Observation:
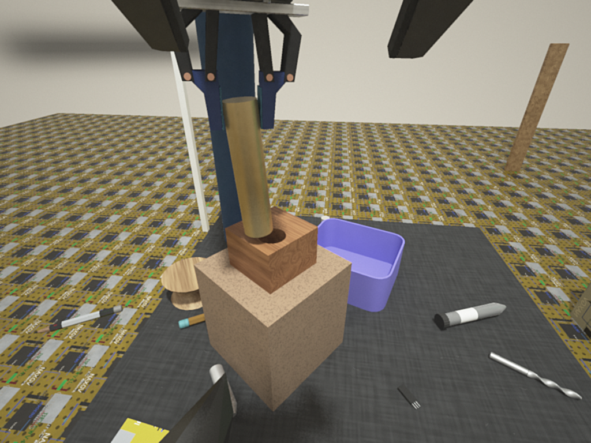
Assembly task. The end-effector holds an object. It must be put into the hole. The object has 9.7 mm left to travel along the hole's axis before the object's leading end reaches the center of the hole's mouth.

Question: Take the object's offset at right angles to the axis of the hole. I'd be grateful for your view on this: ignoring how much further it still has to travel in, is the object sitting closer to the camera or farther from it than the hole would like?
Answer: closer
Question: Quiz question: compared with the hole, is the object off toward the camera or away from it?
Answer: Toward it
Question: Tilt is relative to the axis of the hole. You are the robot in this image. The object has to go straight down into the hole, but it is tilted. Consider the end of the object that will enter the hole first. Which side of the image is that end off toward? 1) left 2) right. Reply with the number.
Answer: 2
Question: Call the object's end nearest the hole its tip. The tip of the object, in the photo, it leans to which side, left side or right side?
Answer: right
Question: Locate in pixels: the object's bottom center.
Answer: [258, 229]
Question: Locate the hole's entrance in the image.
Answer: [272, 235]
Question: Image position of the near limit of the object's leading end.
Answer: [259, 237]
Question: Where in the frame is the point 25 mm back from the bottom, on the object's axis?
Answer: [255, 205]
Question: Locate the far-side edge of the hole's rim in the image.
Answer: [271, 228]
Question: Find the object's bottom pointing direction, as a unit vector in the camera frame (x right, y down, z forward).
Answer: [0.07, 0.86, 0.51]
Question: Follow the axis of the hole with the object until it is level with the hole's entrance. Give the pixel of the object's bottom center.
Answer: [259, 238]
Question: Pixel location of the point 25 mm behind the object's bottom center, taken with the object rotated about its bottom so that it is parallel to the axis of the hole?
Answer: [257, 205]
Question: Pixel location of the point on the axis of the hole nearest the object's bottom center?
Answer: [271, 227]
